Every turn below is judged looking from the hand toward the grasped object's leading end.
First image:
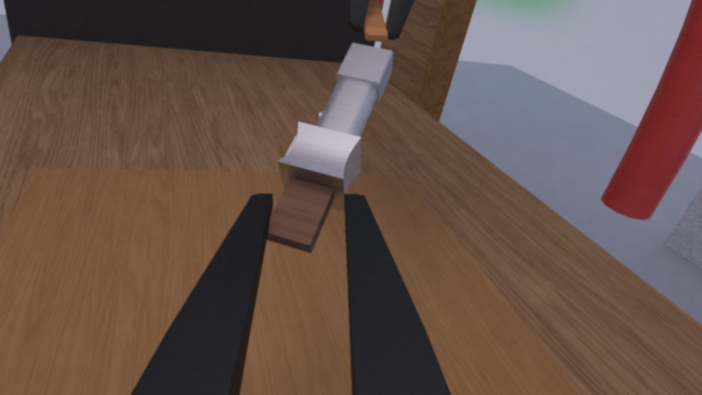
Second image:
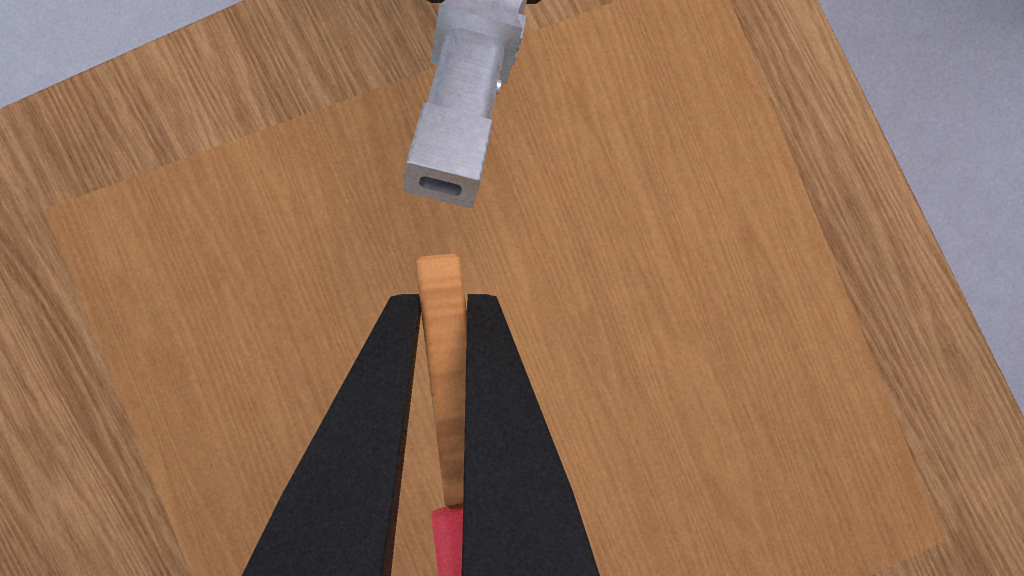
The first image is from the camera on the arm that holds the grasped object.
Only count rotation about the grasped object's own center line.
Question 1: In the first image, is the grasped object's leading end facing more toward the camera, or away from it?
away

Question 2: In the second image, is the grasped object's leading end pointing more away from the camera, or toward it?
toward

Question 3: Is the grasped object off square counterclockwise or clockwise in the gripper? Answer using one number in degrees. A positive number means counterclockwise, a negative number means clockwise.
3
